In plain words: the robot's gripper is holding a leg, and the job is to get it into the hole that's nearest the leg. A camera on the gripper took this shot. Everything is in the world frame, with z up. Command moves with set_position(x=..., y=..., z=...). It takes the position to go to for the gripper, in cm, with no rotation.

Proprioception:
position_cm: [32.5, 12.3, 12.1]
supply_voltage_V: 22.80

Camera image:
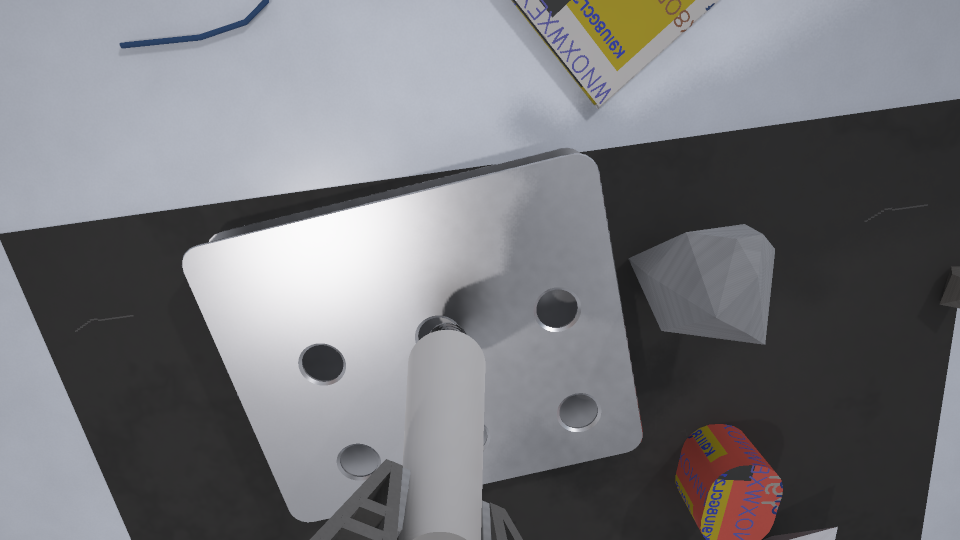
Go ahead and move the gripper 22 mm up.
set_position(x=32.5, y=12.3, z=14.3)
